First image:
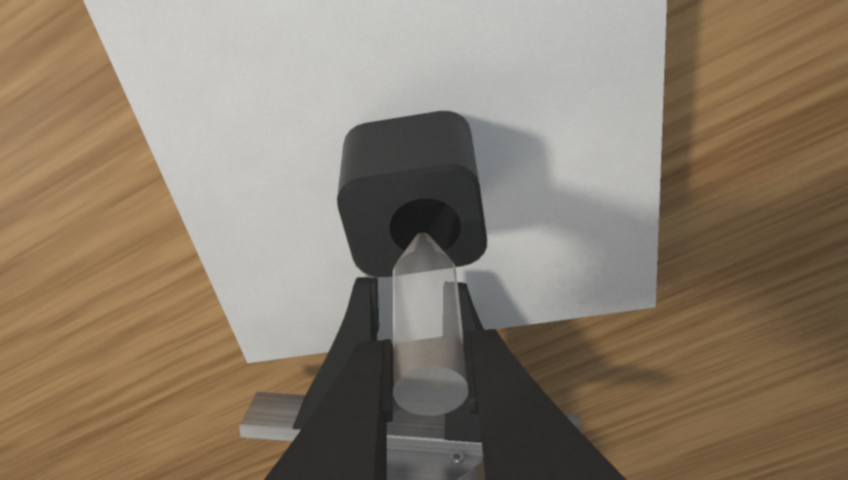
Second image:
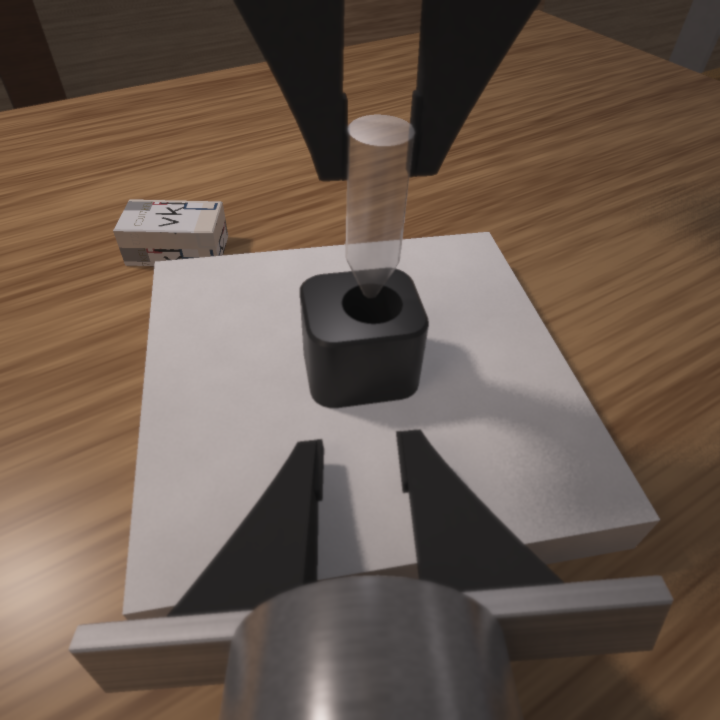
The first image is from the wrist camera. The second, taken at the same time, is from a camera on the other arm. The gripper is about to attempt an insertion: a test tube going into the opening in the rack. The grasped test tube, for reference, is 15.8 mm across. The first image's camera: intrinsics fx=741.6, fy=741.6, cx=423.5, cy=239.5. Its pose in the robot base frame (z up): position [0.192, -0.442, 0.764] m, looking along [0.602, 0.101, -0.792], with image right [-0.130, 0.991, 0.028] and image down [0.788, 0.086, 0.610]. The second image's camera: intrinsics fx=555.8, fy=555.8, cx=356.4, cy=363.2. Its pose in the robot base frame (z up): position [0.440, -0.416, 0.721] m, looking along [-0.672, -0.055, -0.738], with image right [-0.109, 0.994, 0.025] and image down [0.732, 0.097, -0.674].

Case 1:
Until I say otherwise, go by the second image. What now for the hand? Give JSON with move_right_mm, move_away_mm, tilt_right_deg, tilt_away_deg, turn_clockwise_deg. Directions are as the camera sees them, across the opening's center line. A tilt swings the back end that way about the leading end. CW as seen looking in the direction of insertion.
{"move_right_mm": 0.7, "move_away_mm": 0.4, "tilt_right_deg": 0, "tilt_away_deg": 1, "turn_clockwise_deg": 0}
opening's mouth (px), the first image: [425, 227]
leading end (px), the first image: [422, 238]
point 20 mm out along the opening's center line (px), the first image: [427, 276]
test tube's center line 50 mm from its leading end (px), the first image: [430, 386]
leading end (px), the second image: [370, 293]
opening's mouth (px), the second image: [372, 303]
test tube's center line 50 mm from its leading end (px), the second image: [380, 136]
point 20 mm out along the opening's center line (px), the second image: [375, 250]
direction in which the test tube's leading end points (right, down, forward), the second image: [-0.03, 0.66, 0.75]
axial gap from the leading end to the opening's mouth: 4.2 mm
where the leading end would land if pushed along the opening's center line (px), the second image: [369, 304]
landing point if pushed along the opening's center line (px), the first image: [422, 229]
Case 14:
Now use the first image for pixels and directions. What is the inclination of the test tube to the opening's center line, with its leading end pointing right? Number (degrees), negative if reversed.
0
